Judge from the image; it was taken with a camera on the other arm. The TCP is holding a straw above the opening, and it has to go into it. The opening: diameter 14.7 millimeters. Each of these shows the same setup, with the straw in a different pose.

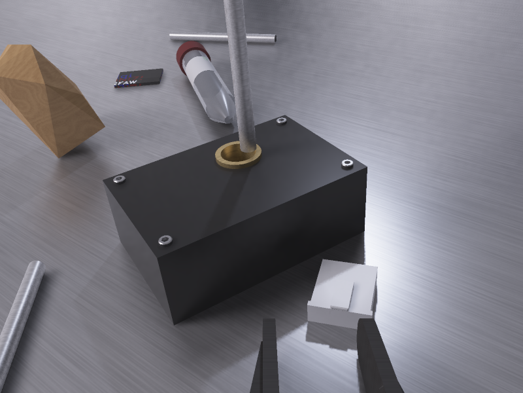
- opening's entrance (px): (238, 152)

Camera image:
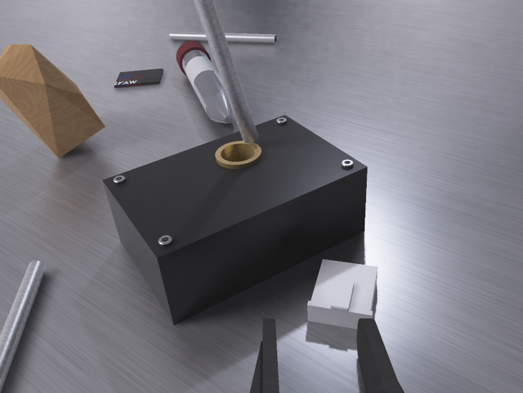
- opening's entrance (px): (238, 152)

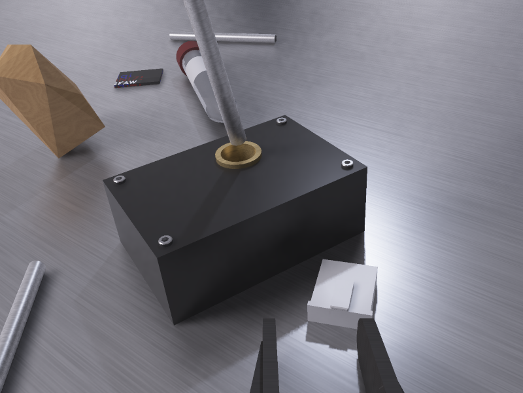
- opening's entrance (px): (238, 152)

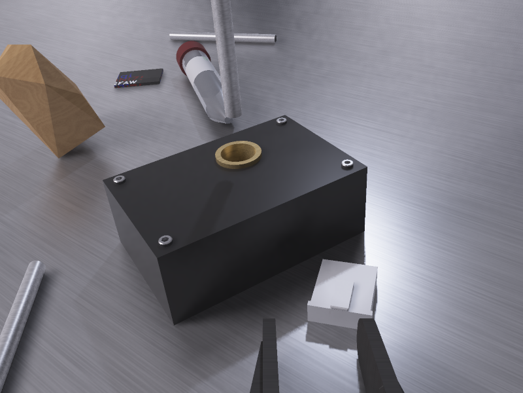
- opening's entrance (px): (238, 152)

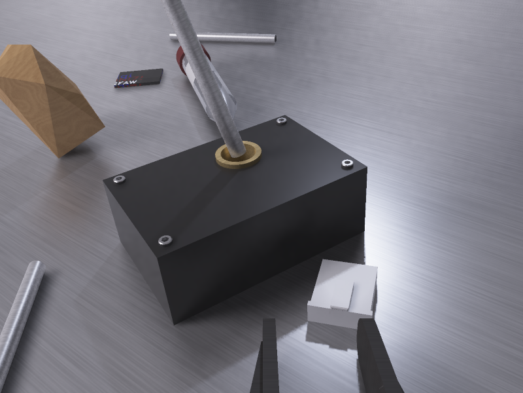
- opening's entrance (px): (238, 152)

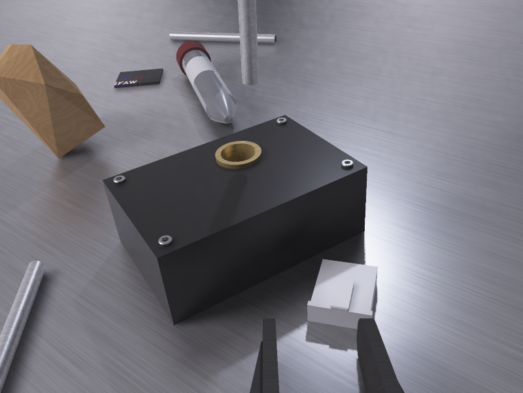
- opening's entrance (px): (238, 152)

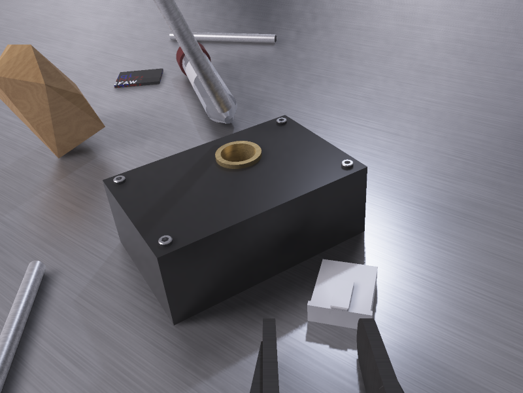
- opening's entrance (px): (238, 152)
